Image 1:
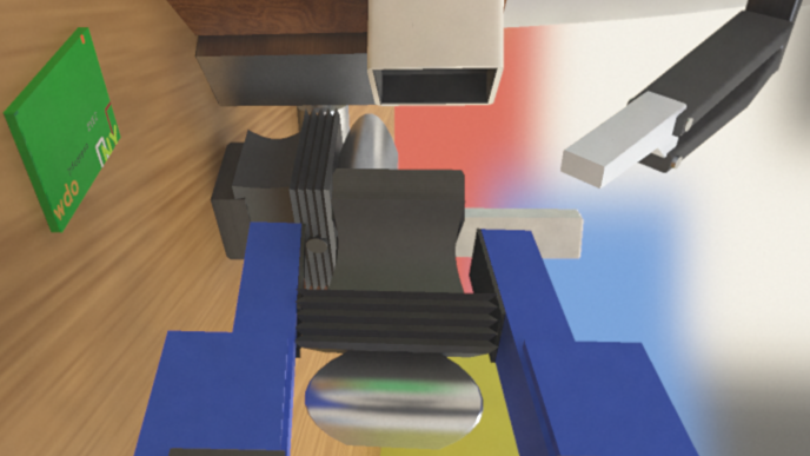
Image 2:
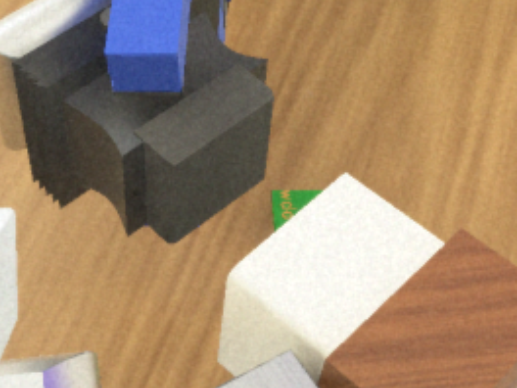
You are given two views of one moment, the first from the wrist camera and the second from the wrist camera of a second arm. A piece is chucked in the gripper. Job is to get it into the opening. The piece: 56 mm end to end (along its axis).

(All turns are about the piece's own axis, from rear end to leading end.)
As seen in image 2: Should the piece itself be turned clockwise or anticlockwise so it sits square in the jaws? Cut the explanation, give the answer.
anticlockwise
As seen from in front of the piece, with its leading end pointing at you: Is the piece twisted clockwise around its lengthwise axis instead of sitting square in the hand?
yes
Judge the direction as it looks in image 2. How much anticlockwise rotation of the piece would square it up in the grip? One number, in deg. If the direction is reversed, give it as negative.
7
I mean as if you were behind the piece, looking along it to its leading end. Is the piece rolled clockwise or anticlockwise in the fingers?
anticlockwise
